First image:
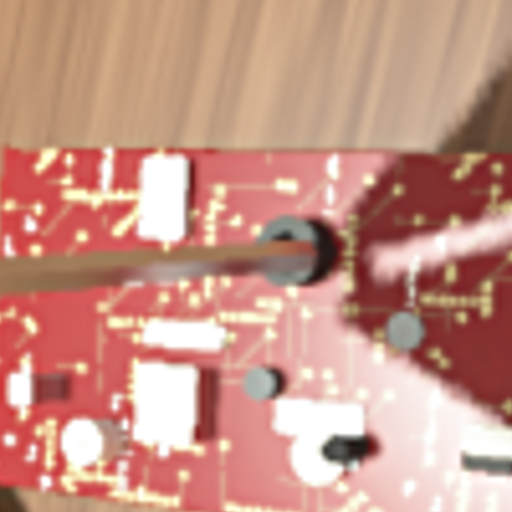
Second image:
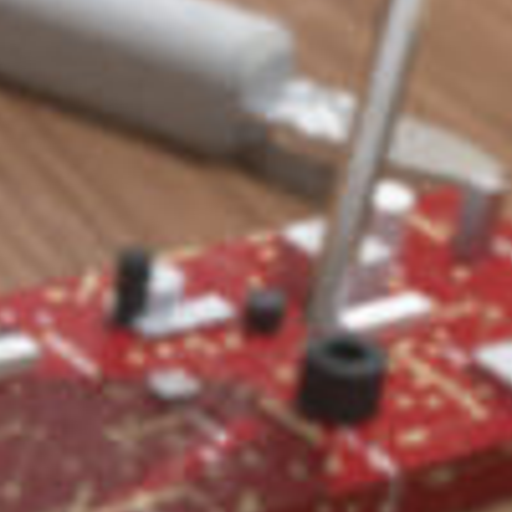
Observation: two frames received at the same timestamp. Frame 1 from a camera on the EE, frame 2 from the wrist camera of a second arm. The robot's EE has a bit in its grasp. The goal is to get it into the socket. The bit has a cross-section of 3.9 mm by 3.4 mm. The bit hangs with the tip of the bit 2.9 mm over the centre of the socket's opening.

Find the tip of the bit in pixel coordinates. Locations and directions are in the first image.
(304, 255)
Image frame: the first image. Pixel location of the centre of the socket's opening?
(284, 251)
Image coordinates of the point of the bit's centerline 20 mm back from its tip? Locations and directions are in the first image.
(193, 263)
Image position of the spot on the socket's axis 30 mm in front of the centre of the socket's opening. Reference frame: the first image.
(158, 241)
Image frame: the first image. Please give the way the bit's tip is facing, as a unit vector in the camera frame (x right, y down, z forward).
[0.64, -0.14, 0.75]
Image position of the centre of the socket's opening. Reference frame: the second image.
(346, 351)
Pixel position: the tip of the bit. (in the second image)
(318, 329)
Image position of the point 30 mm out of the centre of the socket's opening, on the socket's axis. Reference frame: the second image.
(408, 40)
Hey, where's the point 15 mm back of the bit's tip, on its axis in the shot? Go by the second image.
(361, 169)
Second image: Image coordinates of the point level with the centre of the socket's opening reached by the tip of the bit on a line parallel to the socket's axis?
(313, 358)
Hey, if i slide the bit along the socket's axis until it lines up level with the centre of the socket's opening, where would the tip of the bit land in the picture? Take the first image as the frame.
(314, 256)
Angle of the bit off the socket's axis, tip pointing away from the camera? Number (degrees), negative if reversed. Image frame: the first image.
-10
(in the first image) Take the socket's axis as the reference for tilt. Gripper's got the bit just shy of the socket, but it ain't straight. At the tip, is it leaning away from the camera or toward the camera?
Toward
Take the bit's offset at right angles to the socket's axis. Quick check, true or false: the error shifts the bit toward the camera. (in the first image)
True
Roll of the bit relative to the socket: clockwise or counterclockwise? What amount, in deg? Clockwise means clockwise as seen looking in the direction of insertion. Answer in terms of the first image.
Hard to tell from this view: somewhere between 27° clockwise and 9° counterclockwise. A closer look or another angle would help.
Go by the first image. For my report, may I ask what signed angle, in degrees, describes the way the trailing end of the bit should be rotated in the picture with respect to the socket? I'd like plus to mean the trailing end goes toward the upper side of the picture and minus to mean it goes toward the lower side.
+5°
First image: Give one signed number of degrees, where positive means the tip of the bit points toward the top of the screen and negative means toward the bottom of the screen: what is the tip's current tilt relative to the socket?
5
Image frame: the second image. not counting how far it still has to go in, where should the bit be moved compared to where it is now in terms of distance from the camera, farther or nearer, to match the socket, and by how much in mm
farther, 2.3 mm
